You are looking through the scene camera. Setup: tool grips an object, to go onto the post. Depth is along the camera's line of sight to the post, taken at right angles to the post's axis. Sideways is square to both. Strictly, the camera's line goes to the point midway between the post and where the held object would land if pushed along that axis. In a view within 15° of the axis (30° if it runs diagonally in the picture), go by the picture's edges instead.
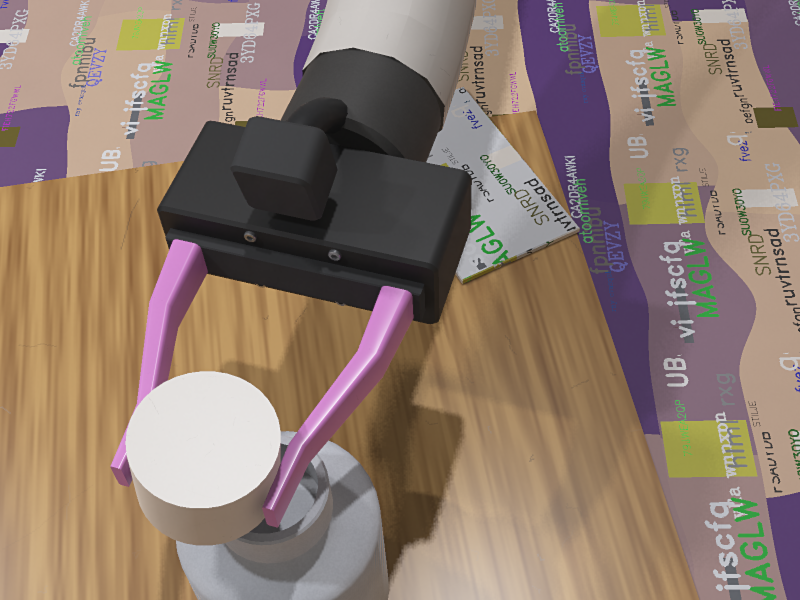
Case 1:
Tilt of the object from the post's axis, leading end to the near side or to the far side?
Far side

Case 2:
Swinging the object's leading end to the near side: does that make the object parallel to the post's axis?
Yes

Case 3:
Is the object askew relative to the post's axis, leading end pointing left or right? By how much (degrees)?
Left, 6°

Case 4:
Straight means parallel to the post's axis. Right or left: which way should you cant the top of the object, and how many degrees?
Left, 6 degrees
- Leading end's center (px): (208, 478)
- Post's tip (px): (268, 487)
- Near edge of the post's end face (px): (285, 537)
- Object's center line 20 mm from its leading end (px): (205, 452)
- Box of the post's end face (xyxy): [209, 435, 326, 541]
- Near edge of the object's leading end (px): (228, 542)
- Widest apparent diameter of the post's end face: 119 px
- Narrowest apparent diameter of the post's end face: 103 px
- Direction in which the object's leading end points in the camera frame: [-0.09, 0.56, 0.82]
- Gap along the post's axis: 14 mm
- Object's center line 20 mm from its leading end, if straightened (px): (198, 450)
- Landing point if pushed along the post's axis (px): (215, 496)
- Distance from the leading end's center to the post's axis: 19 mm
